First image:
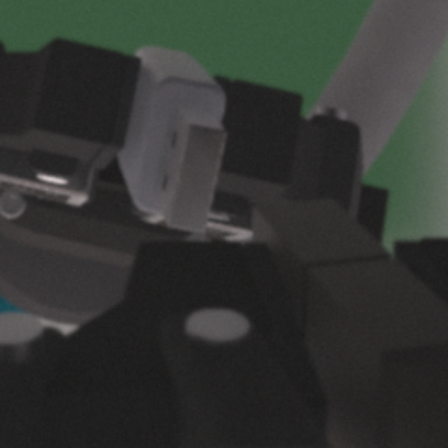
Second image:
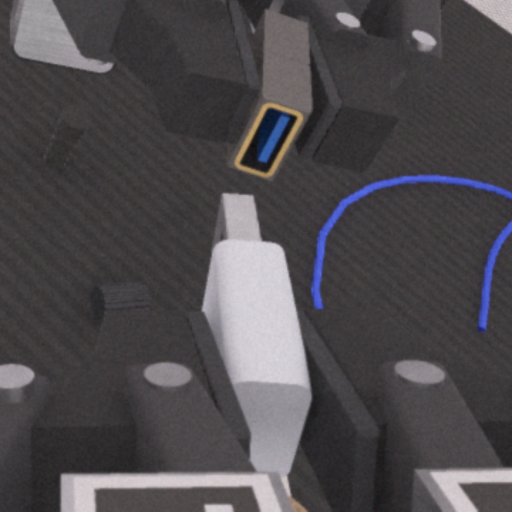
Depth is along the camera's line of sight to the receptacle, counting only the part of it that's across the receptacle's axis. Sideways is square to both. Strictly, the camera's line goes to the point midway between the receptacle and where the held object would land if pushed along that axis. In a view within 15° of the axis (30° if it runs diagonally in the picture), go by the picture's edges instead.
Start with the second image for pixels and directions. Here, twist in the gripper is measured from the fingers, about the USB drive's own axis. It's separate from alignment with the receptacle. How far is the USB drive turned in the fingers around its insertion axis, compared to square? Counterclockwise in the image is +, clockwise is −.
-2°
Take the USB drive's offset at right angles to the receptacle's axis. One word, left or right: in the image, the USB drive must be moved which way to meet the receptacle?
right
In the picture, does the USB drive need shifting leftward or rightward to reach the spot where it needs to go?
It needs shifting rightward.
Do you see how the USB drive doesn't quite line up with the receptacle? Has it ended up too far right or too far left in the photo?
It's ended up too far left.
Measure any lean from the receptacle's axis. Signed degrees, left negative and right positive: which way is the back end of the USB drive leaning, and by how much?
+8°
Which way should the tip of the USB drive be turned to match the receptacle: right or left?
Right
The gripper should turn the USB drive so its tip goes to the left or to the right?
So the tip goes to the right.
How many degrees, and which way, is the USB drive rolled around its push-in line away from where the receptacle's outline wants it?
13° counterclockwise.
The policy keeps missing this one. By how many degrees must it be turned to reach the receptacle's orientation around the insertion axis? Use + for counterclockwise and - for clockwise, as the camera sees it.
-13°
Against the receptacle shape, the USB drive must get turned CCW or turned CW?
CW
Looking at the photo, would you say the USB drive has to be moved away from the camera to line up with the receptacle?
No
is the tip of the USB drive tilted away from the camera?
yes
